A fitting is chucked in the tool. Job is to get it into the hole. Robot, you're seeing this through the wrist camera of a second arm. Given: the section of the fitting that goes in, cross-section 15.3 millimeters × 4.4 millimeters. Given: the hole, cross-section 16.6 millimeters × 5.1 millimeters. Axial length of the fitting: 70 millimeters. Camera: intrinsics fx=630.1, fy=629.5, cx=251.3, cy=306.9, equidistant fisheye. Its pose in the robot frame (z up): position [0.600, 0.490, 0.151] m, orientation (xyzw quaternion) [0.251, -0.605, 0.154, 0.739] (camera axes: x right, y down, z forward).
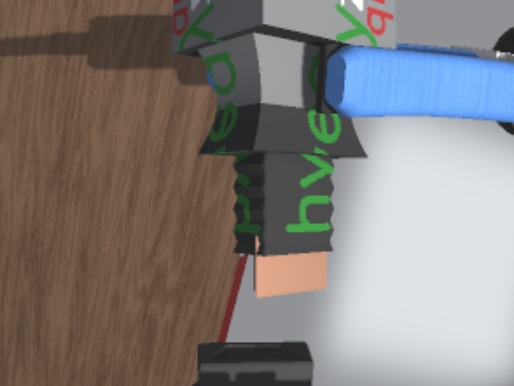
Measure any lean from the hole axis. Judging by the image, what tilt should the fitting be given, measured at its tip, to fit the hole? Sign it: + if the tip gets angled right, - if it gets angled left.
-2°
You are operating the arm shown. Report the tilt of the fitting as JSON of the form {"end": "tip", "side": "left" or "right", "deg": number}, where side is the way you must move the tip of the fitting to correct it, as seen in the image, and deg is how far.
{"end": "tip", "side": "left", "deg": 2}
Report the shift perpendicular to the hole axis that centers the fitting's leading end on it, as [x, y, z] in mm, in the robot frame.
[-0.9, 0.2, -4.2]
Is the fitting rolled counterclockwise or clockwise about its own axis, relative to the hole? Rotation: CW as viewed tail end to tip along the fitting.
Counterclockwise
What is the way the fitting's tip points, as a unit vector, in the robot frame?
[-0.67, 0.71, 0.21]
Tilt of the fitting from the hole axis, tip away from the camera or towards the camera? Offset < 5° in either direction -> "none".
Towards
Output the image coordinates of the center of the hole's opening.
(254, 352)
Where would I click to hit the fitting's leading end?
(283, 291)
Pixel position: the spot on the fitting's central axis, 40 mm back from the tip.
(284, 46)
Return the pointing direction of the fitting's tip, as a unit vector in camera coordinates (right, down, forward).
[0.00, 0.98, 0.18]
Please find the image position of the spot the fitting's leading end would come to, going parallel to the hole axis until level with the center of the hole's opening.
(280, 353)
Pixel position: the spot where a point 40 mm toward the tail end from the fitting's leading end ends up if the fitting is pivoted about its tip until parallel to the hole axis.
(297, 39)
